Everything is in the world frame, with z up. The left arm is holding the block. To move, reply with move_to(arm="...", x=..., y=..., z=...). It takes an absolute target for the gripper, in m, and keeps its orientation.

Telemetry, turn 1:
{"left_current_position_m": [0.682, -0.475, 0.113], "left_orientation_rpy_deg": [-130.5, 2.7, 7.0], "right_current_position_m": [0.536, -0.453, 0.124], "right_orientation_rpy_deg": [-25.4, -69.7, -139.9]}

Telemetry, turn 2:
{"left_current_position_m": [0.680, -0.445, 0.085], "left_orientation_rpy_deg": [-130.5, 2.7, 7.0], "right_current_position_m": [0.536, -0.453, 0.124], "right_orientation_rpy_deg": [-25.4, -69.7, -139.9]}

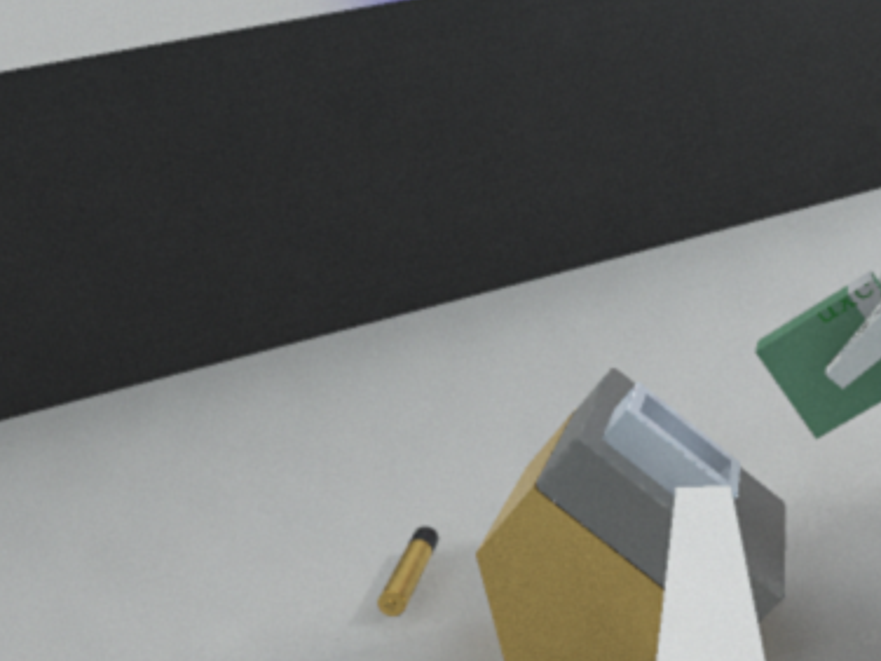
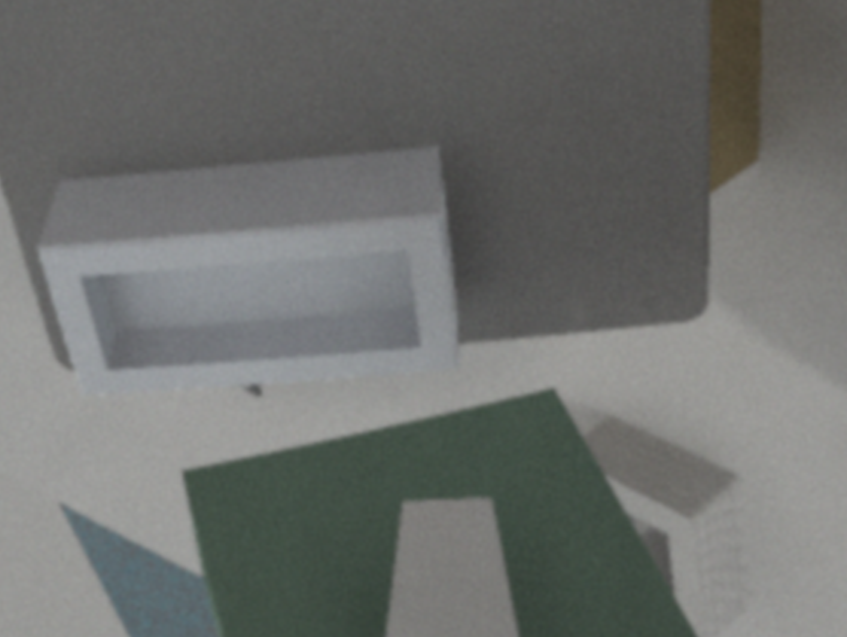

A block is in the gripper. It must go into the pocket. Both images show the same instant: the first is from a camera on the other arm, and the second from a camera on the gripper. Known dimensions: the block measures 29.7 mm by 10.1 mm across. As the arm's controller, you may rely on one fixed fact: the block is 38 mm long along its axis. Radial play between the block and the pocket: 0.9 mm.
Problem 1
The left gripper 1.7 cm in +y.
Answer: move_to(arm="left", x=0.680, y=-0.428, z=0.085)
